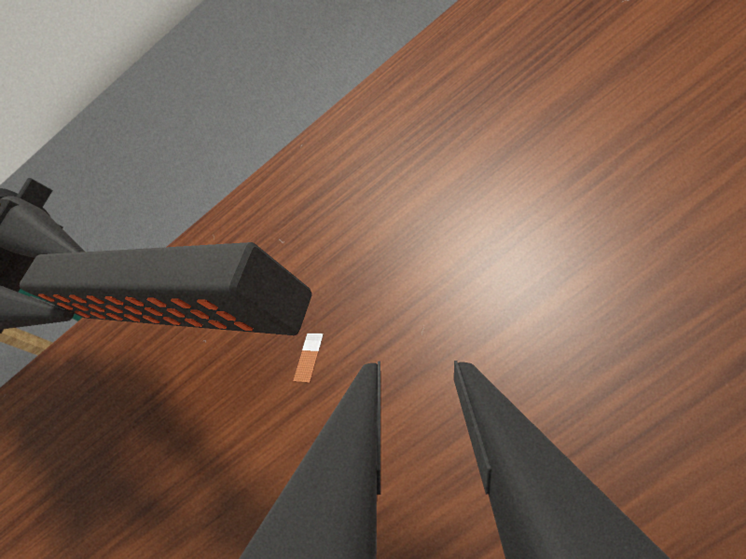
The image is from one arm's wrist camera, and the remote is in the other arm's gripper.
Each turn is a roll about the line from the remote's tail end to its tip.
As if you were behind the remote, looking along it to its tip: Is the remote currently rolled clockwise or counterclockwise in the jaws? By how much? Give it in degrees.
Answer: 4° counterclockwise
